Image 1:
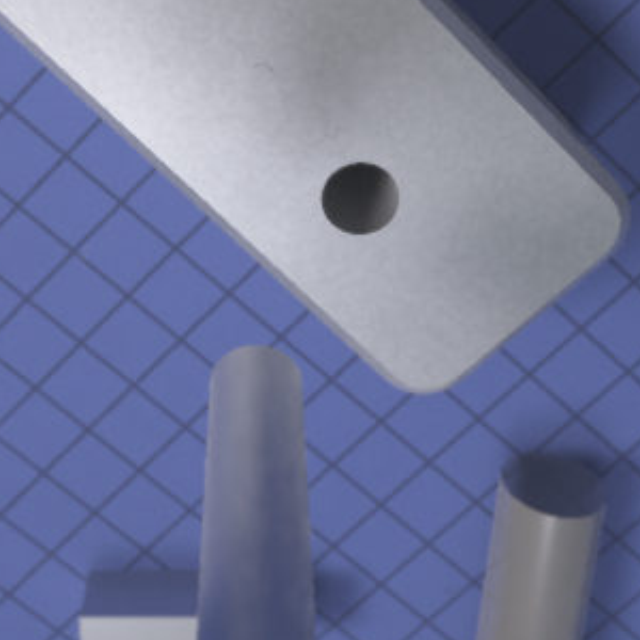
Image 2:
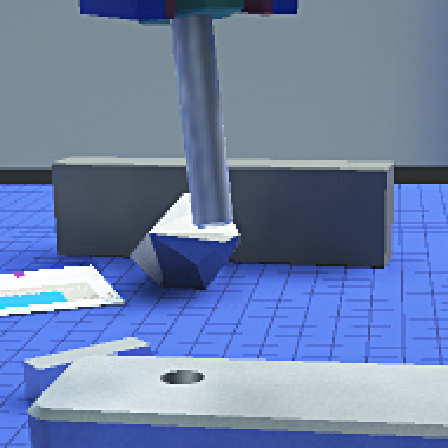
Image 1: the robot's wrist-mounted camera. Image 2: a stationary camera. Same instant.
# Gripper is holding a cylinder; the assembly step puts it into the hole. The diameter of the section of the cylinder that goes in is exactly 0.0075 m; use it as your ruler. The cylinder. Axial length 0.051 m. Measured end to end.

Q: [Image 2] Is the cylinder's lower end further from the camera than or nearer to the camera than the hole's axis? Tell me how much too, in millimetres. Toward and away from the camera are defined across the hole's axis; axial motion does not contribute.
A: 10 mm further

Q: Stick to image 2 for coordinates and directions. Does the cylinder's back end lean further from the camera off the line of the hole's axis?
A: Yes

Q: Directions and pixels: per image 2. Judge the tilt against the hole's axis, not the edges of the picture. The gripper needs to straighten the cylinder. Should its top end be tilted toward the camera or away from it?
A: toward

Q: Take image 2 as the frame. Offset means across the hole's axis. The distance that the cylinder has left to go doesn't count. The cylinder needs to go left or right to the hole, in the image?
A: Left

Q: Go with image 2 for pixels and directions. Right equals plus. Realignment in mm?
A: -7 mm

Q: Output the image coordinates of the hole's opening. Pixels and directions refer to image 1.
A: [360, 198]

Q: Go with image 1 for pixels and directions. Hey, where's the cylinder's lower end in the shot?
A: [256, 375]

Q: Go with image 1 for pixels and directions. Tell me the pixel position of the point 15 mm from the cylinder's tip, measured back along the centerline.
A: [256, 519]

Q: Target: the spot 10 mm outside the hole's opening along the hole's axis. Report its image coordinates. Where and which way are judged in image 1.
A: [370, 241]

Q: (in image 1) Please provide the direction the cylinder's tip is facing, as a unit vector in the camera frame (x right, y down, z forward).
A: [0.00, -0.40, 0.92]

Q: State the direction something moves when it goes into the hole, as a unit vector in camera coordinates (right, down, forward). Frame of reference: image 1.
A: [0.00, -0.26, 0.96]

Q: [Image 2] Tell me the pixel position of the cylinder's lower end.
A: [213, 226]

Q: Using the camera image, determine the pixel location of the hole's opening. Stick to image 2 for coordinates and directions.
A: [182, 377]

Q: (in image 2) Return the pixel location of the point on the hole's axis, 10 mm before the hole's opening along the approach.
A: [180, 324]

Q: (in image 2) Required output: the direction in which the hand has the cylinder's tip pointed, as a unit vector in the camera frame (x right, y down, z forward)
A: [0.11, 0.98, 0.18]

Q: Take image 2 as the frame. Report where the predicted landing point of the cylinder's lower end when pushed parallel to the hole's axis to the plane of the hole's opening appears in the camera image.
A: [217, 359]

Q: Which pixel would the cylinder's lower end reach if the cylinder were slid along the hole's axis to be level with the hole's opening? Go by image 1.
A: [255, 239]

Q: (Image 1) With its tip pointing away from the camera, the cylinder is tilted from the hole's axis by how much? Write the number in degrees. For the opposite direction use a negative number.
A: -8

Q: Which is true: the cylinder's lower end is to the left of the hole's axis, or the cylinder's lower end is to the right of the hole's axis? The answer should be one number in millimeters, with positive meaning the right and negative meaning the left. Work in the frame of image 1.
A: -11

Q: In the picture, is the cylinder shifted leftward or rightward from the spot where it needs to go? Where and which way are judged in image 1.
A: It's shifted leftward.
